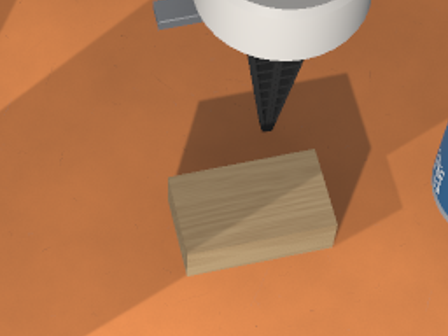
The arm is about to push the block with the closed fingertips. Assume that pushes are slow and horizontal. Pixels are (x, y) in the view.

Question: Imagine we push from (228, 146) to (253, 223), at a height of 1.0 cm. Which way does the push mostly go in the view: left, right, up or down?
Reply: down

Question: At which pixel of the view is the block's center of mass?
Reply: (250, 212)

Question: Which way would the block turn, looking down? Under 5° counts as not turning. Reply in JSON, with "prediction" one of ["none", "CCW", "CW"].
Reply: {"prediction": "none"}
